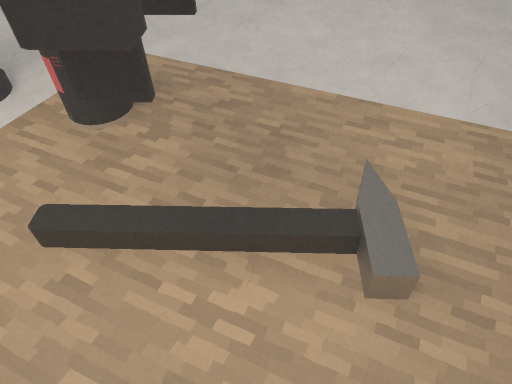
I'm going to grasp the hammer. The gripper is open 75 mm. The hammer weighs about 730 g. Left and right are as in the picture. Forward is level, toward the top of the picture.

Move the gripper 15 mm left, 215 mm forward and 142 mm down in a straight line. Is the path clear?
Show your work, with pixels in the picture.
Path of the gripper's tip: (148, 48) to (203, 88)
Height above the table: 170 mm to 28 mm
Nothing is in the way.
Answer: Yes.
